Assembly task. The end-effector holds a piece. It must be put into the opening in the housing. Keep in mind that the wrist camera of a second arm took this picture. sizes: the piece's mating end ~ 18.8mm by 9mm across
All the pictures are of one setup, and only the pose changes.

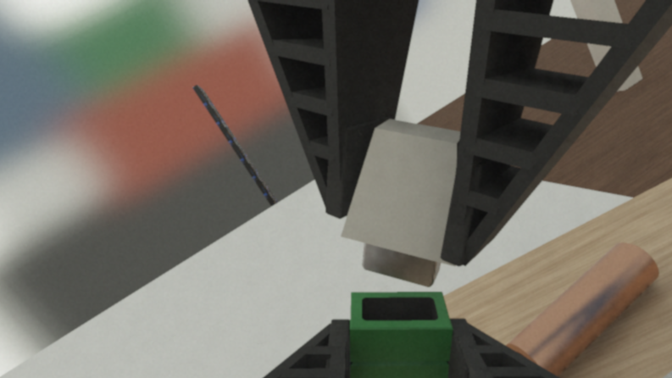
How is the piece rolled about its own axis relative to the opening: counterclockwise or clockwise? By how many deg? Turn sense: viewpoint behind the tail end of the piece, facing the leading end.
Clockwise, 21°

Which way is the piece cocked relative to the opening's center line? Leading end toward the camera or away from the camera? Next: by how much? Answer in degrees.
Toward, 1°
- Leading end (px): (400, 270)
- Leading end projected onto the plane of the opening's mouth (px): (399, 307)
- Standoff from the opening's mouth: 12 mm

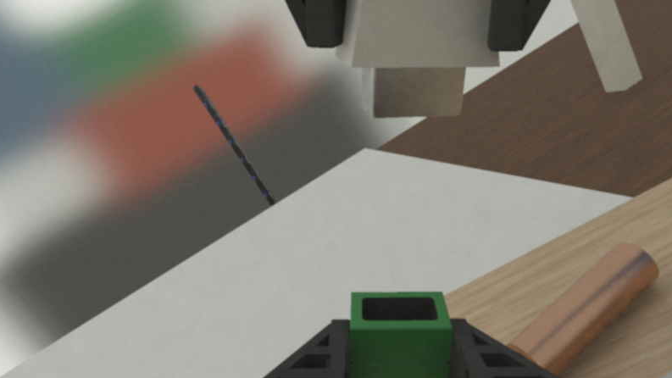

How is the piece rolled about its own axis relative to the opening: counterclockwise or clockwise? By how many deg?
Counterclockwise, 13°

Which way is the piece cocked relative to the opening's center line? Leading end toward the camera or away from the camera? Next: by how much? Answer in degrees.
0°
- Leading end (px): (410, 112)
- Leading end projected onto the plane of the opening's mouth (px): (400, 327)
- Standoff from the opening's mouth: 55 mm

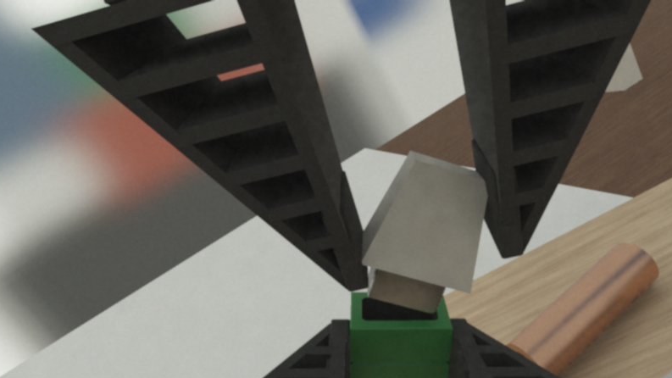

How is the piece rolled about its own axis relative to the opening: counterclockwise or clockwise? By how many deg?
0°

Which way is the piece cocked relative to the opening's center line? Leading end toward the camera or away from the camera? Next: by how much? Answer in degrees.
Toward, 9°
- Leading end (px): (399, 297)
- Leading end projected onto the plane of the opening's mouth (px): (399, 309)
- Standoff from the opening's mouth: 4 mm

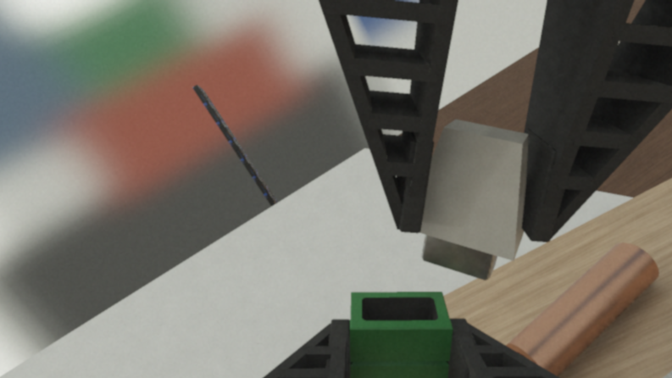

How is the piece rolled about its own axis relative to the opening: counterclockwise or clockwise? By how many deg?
Clockwise, 26°
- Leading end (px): (457, 263)
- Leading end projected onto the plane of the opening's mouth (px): (454, 294)
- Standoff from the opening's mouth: 10 mm

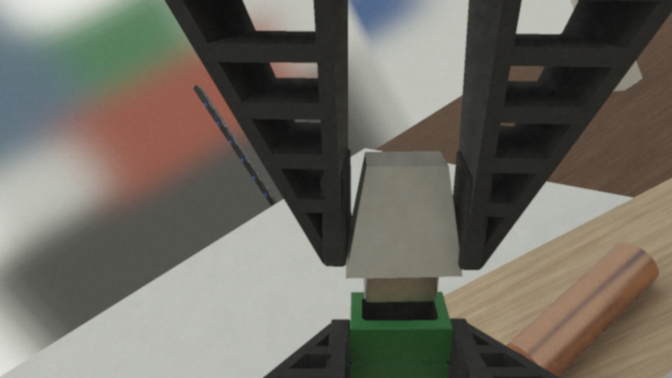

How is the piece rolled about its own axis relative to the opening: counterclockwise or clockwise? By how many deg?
Counterclockwise, 1°

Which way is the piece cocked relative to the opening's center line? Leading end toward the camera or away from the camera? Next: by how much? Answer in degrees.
0°
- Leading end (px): (399, 291)
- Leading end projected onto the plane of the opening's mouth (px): (398, 307)
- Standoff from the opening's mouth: 5 mm
